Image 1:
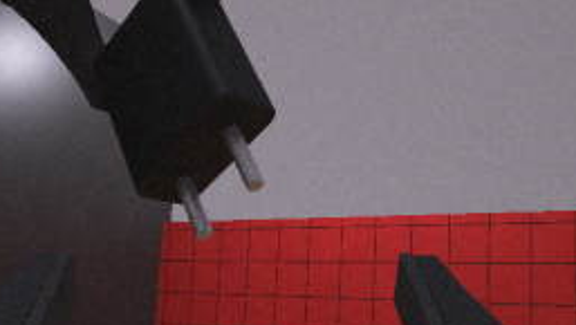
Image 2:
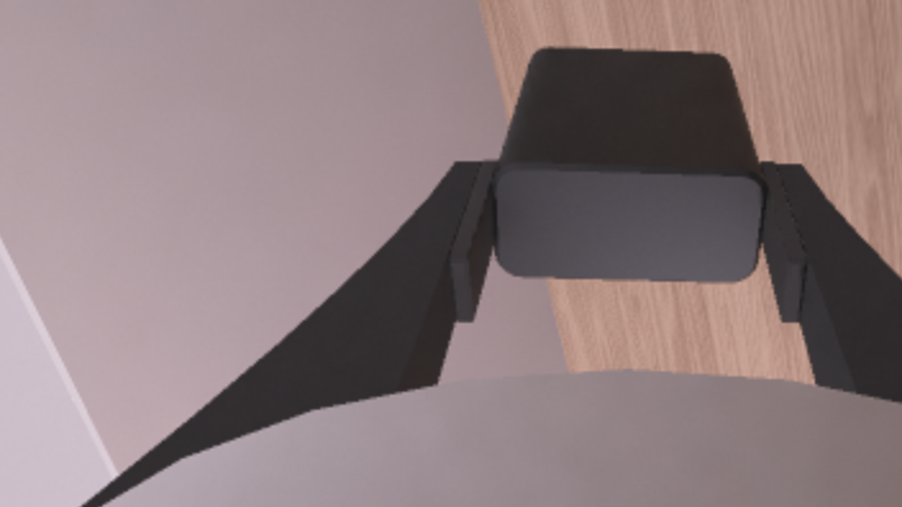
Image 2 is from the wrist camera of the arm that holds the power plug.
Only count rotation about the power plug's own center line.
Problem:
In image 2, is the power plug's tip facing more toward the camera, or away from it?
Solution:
away
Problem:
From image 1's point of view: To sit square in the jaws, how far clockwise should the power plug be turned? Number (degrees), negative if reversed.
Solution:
2
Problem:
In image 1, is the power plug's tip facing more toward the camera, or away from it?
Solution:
toward
